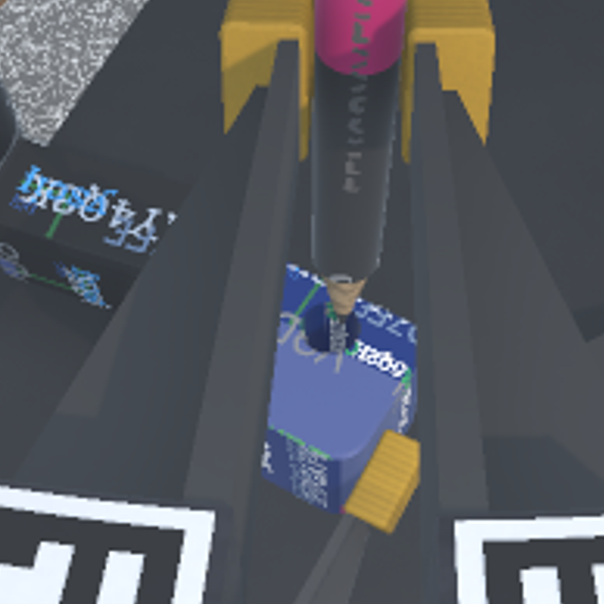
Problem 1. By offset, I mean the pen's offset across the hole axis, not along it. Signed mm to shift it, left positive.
2.1 mm

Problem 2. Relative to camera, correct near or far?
Far
